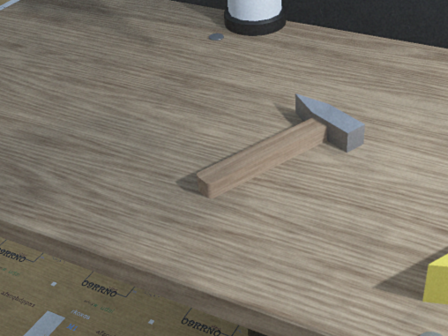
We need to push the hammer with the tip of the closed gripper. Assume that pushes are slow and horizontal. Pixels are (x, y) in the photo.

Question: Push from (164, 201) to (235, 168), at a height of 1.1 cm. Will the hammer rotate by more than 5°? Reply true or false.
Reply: false
